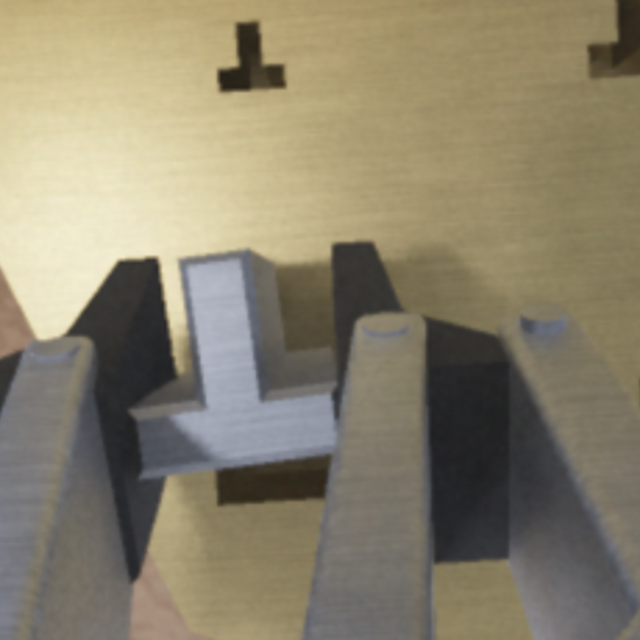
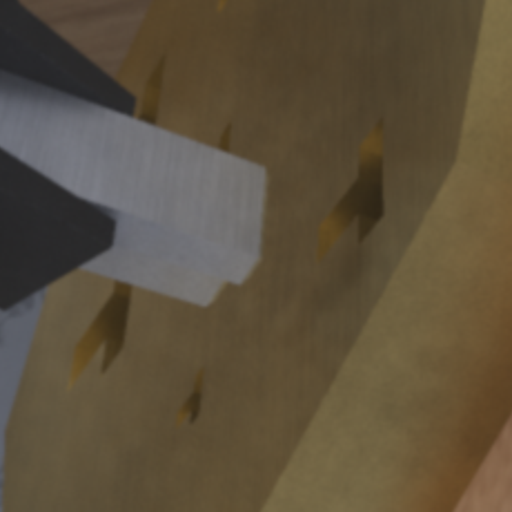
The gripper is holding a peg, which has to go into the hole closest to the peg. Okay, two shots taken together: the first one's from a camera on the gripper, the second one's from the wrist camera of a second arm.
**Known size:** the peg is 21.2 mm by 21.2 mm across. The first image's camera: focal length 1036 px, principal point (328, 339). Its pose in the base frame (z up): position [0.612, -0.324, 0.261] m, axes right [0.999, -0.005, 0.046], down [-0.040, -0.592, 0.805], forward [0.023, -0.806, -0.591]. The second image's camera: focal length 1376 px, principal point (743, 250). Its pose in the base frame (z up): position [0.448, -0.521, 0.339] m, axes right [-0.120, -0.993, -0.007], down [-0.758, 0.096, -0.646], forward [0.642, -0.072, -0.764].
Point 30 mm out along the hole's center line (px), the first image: (265, 471)
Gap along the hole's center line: 10 mm
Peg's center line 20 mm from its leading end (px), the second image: (118, 213)
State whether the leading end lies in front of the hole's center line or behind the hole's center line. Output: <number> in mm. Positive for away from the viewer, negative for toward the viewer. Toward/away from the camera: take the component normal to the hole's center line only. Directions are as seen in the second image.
12
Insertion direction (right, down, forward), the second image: [0.76, 0.31, 0.57]
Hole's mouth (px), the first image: (278, 436)
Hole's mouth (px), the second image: (349, 206)
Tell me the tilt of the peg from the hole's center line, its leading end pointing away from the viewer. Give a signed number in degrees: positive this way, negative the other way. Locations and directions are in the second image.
-2
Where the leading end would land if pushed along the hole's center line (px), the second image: (298, 272)
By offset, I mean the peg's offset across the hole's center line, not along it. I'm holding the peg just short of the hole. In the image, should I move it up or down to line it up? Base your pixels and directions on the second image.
up
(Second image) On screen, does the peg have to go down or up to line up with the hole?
Up
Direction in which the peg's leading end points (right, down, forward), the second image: [0.77, 0.32, 0.55]
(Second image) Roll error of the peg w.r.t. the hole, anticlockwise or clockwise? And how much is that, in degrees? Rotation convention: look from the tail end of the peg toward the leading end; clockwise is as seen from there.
Anticlockwise, 4°
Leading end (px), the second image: (240, 254)
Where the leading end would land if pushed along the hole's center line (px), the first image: (265, 328)
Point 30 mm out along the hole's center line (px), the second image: (168, 140)
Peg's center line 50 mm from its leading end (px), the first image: (235, 353)
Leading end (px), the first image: (260, 332)
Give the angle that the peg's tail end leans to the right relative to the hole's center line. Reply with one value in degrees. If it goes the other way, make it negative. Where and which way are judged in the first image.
1
